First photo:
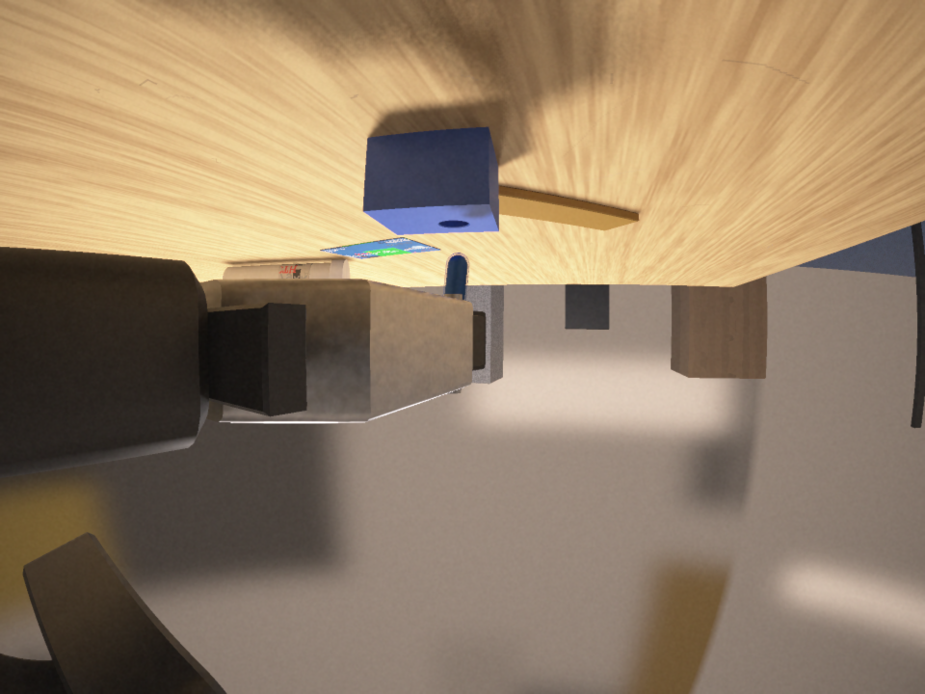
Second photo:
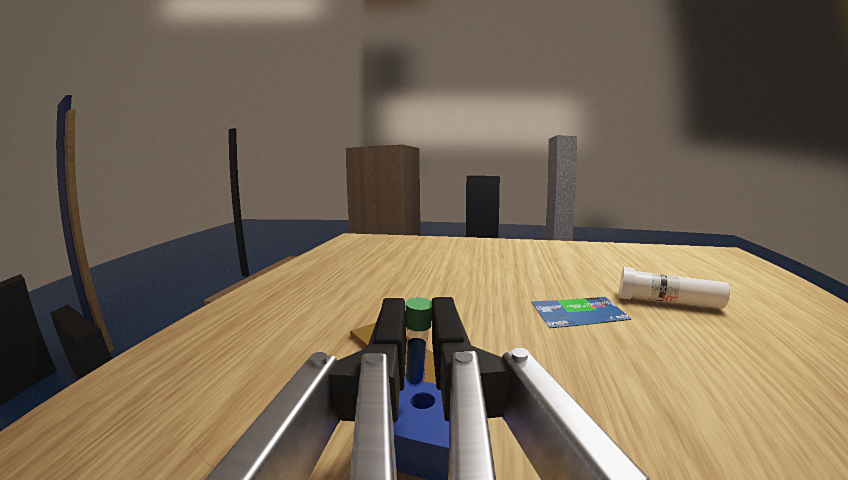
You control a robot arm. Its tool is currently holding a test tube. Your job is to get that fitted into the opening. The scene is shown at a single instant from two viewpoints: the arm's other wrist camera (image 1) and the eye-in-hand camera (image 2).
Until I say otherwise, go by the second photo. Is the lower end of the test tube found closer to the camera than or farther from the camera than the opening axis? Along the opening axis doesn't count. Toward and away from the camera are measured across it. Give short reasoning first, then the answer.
The second photo: tip at (414, 384), opening at (422, 400)
The first photo: tip at (458, 252), opening at (454, 224)
Let g be the gap along the axis, d the offset away from the second photo's camera, and s the offset to the right in the second photo
s ≈ -3.4 mm
In the second photo it looks 7.3 mm out along the axis: 0.74 g + 0.67 d + 0.01 s = 7.3
In the first photo it looks 10.4 mm out along the axis: 0.97 g + 0.21 d + 0.13 s = 10.4
Solving: g = 11.6 mm, d = -1.8 mm
=> closer

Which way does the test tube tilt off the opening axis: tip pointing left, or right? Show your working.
Tip at (414, 384)
30 mm back along its center line: (417, 327)
If it were straight, that would be at (412, 325)
The difference has a component of 5.7 px right
At about 2.57 px/mm, that's 5.7 / 2.57 = 2.2 mm
Its tail end leans asin(2.2 / 30) = 4° that way, so its tip points left
=> left
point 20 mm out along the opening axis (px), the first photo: (453, 276)
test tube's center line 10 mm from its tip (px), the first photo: (456, 280)
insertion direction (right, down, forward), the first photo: [0.01, -1.00, -0.03]
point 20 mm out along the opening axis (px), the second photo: (421, 366)
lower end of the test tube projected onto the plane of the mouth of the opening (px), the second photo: (414, 403)
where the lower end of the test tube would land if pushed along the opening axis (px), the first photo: (459, 222)

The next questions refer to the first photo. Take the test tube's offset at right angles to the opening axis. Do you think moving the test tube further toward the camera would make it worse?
Yes
